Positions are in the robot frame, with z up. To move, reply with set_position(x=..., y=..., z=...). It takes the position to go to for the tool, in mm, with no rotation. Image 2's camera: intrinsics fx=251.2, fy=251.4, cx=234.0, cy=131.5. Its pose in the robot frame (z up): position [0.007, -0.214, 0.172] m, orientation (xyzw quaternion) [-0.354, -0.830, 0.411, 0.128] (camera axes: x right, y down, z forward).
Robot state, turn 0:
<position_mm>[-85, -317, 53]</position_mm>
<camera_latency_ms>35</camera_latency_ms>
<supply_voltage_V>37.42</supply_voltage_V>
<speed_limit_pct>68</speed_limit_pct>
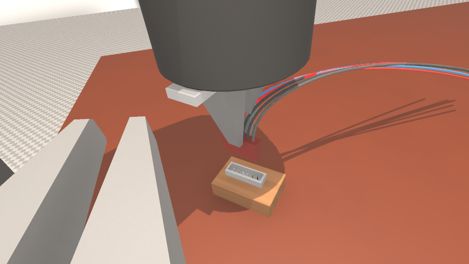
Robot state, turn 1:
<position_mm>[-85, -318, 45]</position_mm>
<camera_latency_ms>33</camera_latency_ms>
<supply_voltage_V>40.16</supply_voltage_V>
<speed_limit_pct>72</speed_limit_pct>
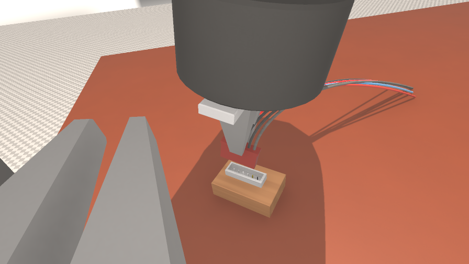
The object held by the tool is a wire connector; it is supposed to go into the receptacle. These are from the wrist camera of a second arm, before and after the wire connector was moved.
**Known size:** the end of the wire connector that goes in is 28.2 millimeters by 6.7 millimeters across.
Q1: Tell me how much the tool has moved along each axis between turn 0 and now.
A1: [0, -1, -8]
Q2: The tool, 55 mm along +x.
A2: set_position(x=-30, y=-318, z=45)
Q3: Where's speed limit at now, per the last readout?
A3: 72%
